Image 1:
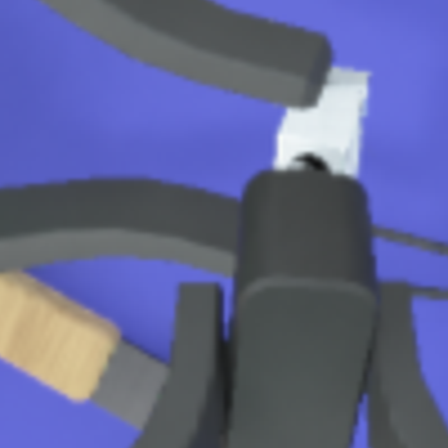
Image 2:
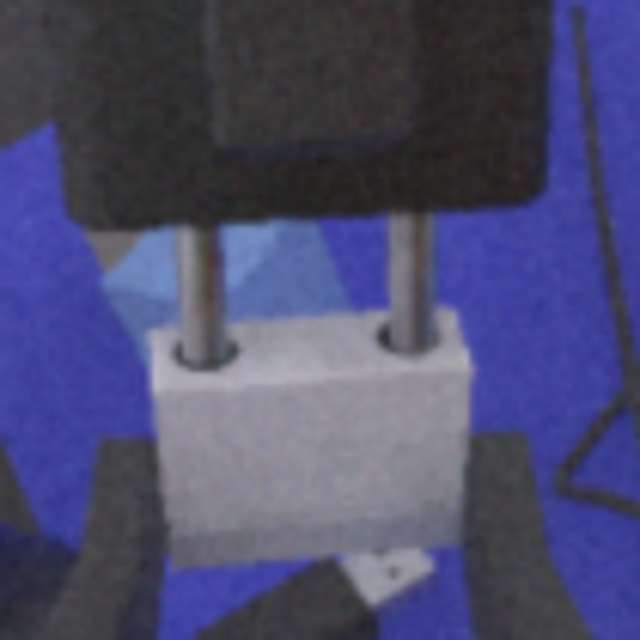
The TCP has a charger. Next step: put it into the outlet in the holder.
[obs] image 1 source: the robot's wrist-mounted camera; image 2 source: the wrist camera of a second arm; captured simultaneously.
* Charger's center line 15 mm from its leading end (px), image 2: [304, 194]
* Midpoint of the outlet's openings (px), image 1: [304, 224]

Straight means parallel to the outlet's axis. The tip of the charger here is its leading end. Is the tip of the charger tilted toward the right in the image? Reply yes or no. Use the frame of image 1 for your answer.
no
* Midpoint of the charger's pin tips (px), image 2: [310, 351]
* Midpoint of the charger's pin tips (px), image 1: [291, 224]
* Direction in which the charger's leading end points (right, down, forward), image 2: [0.04, 0.89, 0.46]

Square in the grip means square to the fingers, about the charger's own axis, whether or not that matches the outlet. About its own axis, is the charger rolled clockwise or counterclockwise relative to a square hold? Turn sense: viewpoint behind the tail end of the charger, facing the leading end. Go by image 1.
Clockwise
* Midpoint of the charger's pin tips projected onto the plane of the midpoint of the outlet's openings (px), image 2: [310, 356]
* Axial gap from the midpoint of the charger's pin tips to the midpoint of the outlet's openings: 0.5 mm
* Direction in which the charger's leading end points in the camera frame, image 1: [0.01, -0.63, 0.78]

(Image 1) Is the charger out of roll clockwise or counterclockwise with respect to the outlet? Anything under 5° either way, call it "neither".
neither

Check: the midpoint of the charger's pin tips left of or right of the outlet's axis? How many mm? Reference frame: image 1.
Left, 1.9 mm
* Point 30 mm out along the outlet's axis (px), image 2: [302, 39]
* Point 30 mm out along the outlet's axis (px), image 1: [261, 358]
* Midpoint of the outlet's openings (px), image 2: [307, 344]
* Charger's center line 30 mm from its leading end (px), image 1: [292, 364]
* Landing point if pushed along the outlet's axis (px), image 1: [292, 222]

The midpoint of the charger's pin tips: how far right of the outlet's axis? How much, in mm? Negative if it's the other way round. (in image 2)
+0.2
